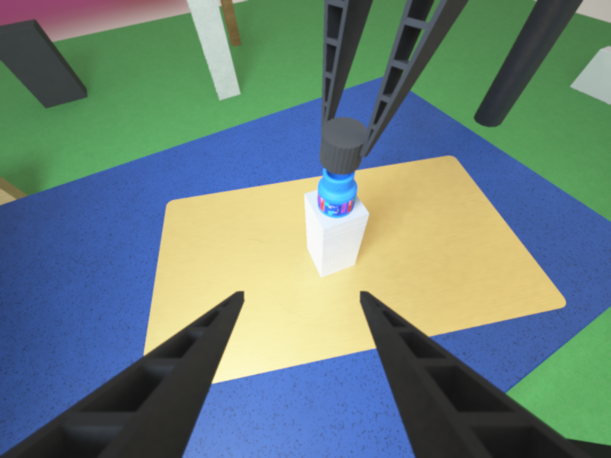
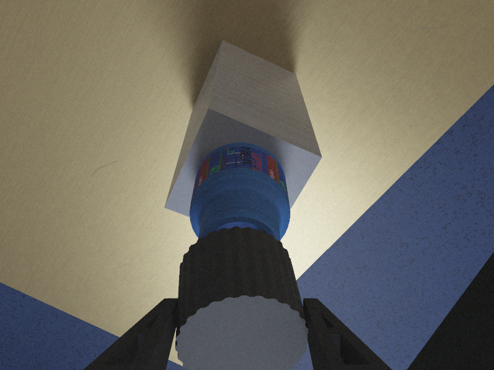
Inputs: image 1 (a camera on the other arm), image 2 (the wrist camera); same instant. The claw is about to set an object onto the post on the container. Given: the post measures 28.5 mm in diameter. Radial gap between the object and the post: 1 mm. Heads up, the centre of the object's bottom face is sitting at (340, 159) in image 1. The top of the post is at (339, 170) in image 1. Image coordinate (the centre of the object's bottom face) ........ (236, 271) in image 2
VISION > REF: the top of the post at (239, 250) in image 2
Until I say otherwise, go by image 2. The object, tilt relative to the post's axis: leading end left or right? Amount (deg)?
left, 5 deg
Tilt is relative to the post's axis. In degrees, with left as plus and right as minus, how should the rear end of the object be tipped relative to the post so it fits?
+5°
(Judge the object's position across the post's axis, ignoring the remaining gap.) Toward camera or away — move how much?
0.8 mm away from the camera.
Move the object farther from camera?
Yes
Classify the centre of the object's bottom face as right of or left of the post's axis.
left
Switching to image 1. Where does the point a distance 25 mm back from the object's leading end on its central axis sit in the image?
(344, 135)
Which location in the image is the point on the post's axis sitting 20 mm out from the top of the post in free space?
(340, 152)
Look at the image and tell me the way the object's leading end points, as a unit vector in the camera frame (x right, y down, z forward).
[-0.01, 0.49, 0.87]
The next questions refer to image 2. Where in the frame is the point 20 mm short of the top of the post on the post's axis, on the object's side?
(238, 291)
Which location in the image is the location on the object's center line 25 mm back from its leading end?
(242, 334)
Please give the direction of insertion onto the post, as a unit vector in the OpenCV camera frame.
[0.00, -0.50, 0.87]
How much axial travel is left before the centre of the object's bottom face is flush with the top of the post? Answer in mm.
12.0 mm
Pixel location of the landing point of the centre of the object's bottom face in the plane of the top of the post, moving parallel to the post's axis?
(236, 248)
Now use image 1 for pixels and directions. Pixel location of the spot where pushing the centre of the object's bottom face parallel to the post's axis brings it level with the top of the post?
(339, 169)
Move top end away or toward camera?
away
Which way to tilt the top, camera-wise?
Away from the camera.
